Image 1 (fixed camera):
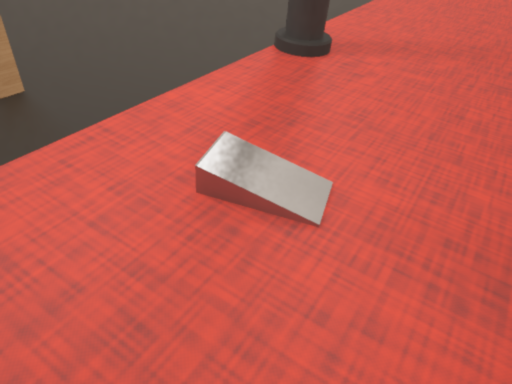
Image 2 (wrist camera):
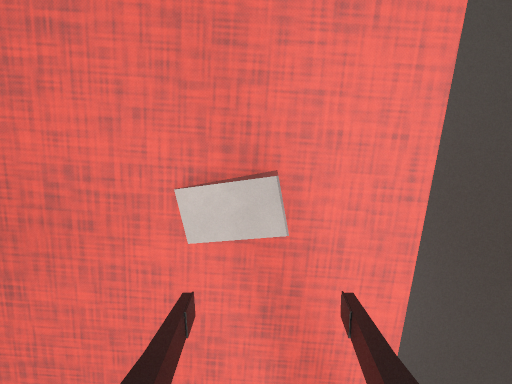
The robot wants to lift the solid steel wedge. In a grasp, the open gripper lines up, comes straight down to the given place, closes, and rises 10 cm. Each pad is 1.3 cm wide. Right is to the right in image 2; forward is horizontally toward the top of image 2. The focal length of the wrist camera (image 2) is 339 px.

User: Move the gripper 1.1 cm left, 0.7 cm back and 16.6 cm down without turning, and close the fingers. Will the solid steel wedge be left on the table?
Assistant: Yes.
